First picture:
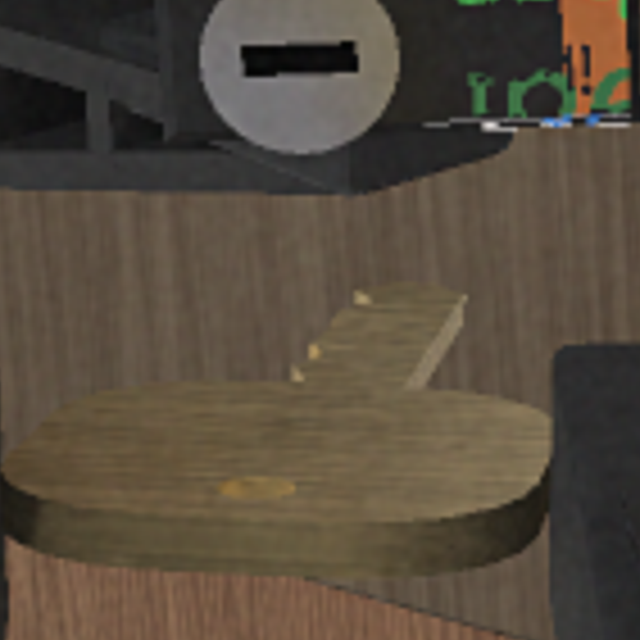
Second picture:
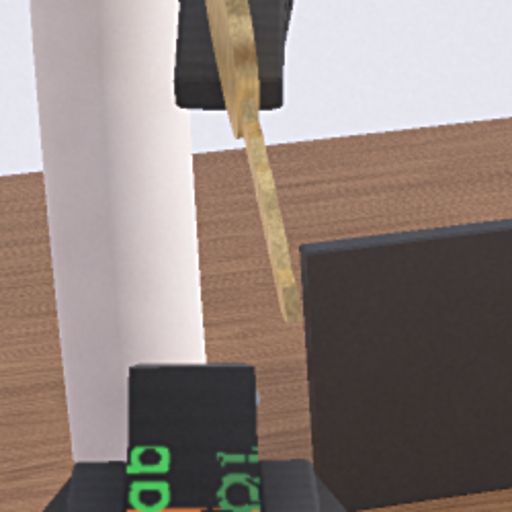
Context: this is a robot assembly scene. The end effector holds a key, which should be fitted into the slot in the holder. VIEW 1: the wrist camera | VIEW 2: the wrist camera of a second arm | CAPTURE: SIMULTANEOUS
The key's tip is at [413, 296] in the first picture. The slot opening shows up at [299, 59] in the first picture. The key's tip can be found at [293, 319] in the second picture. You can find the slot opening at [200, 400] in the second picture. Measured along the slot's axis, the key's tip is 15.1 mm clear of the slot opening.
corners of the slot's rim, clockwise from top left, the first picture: [240, 45], [356, 41], [358, 72], [242, 77]
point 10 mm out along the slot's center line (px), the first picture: [293, 105]
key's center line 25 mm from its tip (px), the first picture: [347, 388]
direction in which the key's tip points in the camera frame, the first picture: [0.14, -0.13, 0.98]
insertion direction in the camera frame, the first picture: [0.00, -0.29, 0.96]
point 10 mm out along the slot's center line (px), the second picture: [199, 325]
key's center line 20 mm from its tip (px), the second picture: [262, 177]
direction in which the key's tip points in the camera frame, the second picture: [0.18, 0.90, -0.41]
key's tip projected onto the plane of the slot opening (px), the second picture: [298, 429]
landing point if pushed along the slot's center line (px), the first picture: [414, 215]
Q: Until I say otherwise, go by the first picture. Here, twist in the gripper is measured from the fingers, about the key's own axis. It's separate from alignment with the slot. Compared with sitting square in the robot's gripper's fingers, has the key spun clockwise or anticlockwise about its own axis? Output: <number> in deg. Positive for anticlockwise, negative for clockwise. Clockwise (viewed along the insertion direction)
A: -1
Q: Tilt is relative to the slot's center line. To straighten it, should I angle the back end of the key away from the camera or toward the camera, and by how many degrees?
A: Away from the camera, 9 degrees
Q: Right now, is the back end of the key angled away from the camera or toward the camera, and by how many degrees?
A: Toward the camera, 9 degrees
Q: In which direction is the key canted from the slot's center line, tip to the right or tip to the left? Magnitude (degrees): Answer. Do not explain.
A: right, 9 degrees
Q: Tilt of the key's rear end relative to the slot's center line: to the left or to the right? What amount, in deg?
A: left, 9 degrees
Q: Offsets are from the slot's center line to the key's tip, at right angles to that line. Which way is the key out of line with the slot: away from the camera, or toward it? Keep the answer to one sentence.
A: It is out of line away from the camera.
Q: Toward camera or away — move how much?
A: 10.6 mm toward the camera.
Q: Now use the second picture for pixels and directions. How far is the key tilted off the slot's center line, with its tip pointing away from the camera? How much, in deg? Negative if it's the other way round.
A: +8
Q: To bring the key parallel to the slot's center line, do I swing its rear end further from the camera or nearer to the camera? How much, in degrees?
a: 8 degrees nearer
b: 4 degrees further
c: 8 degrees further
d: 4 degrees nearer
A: c
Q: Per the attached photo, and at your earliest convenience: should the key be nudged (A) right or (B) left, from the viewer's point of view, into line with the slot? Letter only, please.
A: B
